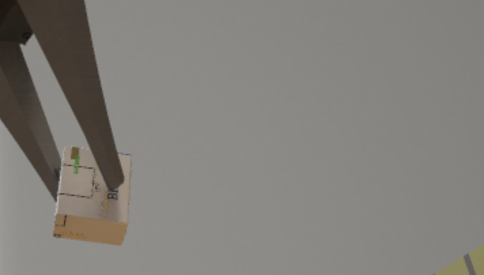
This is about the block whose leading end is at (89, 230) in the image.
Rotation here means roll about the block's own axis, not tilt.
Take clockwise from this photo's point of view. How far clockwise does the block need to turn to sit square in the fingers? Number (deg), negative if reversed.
27
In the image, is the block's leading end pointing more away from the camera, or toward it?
Toward
